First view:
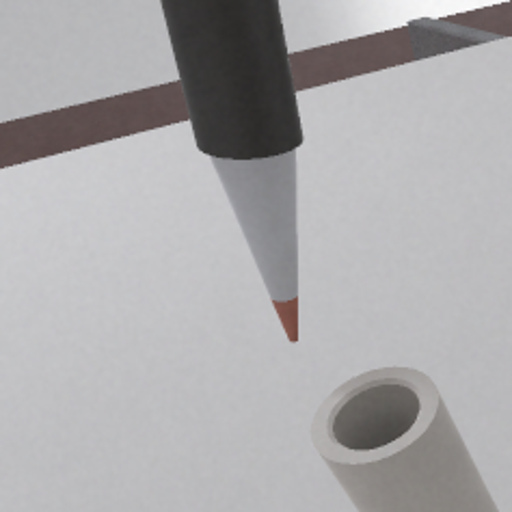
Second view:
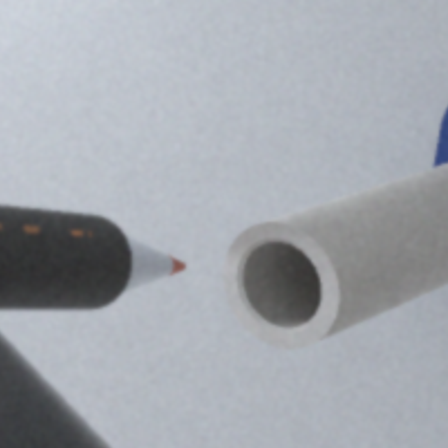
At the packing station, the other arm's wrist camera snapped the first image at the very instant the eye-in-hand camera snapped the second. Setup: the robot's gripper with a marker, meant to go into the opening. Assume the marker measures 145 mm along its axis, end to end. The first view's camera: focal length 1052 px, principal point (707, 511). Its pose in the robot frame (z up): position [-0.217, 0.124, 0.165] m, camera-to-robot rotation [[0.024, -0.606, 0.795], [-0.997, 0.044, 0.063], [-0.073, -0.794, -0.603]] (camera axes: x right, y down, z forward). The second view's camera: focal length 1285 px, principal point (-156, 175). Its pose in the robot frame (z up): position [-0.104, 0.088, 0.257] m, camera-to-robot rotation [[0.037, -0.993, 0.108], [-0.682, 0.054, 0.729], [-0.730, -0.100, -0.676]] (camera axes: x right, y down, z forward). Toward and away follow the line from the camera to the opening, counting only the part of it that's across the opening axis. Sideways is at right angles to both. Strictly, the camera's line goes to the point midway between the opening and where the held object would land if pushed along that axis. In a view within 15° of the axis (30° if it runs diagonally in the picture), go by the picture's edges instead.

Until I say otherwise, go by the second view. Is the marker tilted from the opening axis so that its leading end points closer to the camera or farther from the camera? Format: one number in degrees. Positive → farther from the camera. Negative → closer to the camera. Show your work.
Leading end at (182, 266)
30 mm back along its center line: (73, 261)
If it were straight, that would be at (34, 315)
The difference has a component of 47.6 px closer to the camera
At about 6.03 px/mm, that's 47.6 / 6.03 = 7.9 mm
Its back end leans asin(7.9 / 30) = 15° that way, so its leading end points farther from the camera
=> 15
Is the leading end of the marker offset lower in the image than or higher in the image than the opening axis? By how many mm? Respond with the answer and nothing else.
Higher, 6.8 mm
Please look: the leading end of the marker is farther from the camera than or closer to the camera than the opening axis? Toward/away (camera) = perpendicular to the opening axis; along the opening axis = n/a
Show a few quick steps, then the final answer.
The second view: leading end at (182, 266), opening at (278, 285)
The first view: leading end at (293, 340), opening at (374, 413)
Let g be the gap along the axis, d the offset away from the second view's camera, and s the offset downward in the second view
s ≈ -6.8 mm
In the second view it looks 10.6 mm out along the axis: 0.57 g + 0.82 d + 0.03 s = 10.6
In the first view it looks -4.2 mm across the axis (right is positive): -0.97 d - 0.25 s = -4.2
Solving: g = 10.2 mm, d = 6.1 mm
=> Farther
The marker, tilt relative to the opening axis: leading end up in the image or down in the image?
Down
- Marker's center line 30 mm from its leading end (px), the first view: (243, 106)
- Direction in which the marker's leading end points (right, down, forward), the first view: [-0.06, 0.77, 0.63]
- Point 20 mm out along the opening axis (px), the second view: (191, 318)
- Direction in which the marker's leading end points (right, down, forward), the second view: [0.63, 0.08, 0.77]
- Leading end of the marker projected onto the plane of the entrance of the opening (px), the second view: (225, 251)
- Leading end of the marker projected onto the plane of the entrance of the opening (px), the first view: (327, 394)
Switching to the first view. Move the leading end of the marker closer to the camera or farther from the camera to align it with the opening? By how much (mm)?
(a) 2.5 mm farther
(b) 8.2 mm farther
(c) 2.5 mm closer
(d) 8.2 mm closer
d
